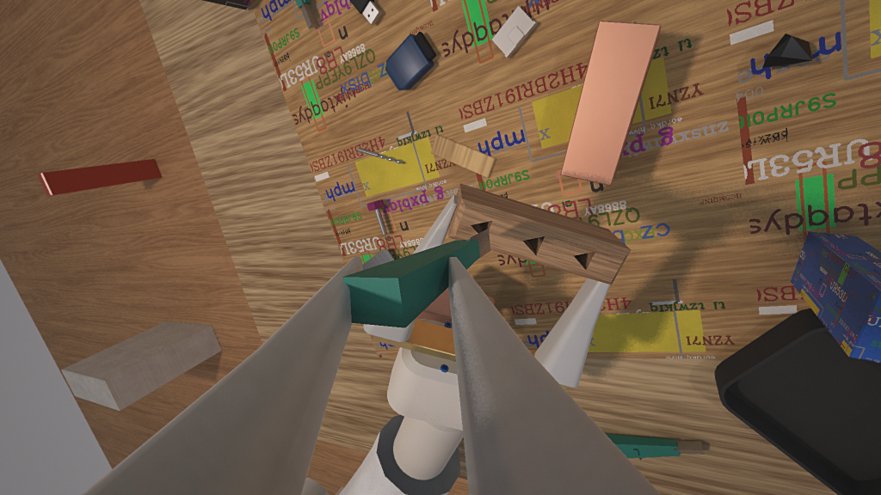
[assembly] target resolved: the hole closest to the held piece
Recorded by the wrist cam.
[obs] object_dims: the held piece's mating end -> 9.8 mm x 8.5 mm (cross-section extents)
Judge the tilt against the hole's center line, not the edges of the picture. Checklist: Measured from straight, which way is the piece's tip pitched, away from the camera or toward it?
The tip is pitched 15° away from the camera.

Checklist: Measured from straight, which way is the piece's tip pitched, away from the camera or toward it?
The tip is pitched 15° away from the camera.

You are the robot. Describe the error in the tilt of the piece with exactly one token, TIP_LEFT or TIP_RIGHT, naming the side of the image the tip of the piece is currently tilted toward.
TIP_RIGHT

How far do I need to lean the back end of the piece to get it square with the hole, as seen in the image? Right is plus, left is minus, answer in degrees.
23°

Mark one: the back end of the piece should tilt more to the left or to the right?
right

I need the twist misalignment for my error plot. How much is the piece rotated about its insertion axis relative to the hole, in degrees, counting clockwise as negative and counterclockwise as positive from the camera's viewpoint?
27°
